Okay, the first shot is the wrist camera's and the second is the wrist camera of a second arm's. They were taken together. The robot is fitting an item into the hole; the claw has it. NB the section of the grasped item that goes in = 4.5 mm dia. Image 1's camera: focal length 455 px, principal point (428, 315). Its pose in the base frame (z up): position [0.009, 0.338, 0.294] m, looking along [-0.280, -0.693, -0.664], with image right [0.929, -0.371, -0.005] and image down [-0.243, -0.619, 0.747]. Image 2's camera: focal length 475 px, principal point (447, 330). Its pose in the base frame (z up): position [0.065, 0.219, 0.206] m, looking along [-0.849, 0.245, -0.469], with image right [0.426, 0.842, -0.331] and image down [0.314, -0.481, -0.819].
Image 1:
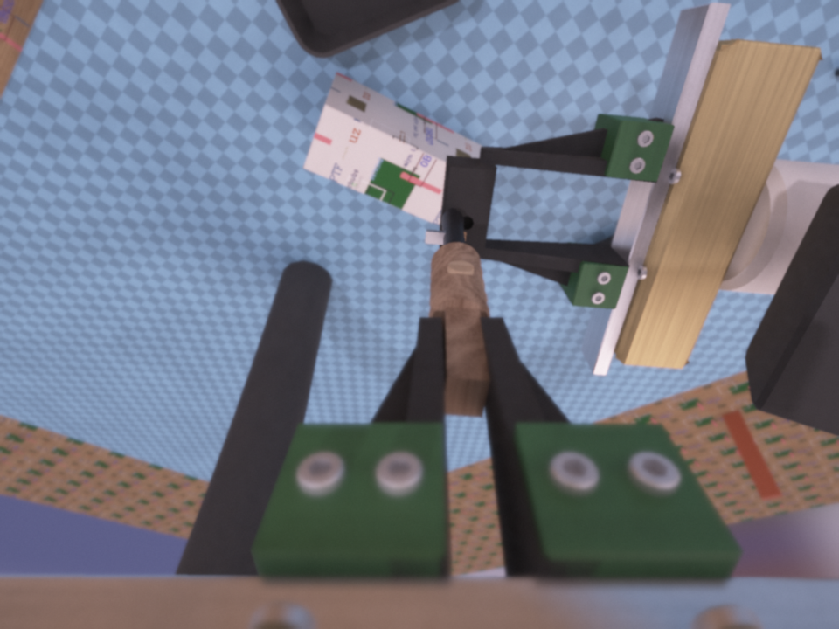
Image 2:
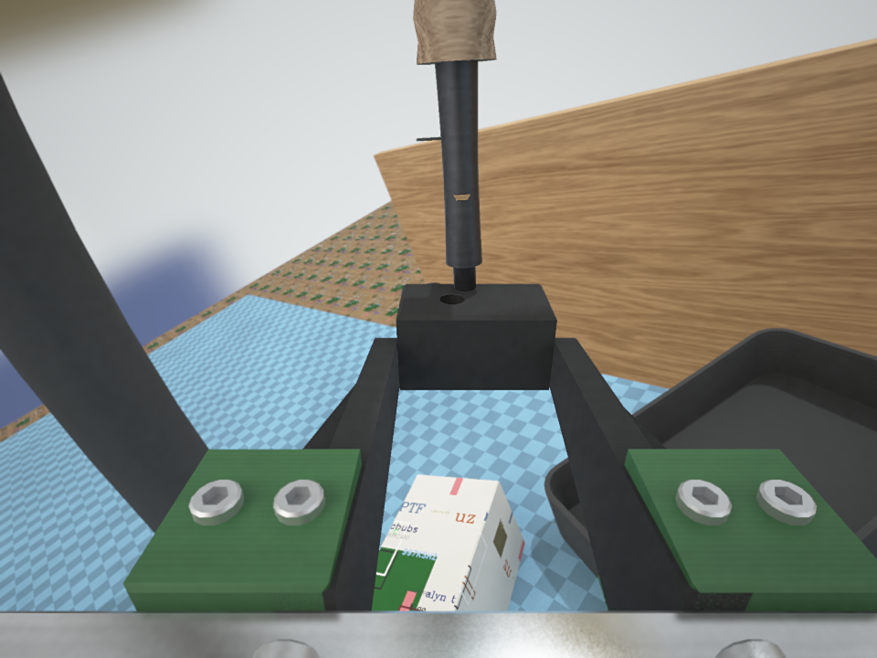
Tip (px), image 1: (452, 214)
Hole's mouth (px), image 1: (466, 223)
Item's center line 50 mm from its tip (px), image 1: (457, 283)
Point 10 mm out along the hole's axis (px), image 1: (468, 232)
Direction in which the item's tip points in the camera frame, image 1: [0.02, -0.53, 0.85]
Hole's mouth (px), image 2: (452, 299)
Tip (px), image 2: (465, 287)
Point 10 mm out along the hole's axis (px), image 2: (452, 249)
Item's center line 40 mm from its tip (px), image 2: (456, 61)
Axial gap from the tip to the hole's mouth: 0.3 mm
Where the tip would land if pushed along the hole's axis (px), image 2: (465, 288)
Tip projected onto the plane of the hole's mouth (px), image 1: (452, 214)
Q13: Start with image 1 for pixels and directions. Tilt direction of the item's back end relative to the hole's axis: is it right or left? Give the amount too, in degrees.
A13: Left, 1.1 degrees
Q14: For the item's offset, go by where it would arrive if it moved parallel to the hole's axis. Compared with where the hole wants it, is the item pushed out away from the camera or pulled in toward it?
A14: Pulled in
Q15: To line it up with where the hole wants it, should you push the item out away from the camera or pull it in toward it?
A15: Push out
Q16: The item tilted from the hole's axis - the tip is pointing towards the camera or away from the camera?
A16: Towards
